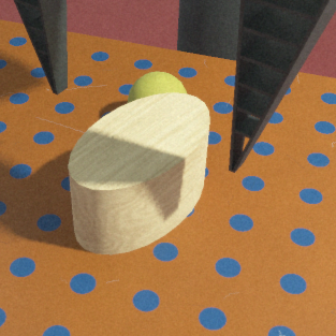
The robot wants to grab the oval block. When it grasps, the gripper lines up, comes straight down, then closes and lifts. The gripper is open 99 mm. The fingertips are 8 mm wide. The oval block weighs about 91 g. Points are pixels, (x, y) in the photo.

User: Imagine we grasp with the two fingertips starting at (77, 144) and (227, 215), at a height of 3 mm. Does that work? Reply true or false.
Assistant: true
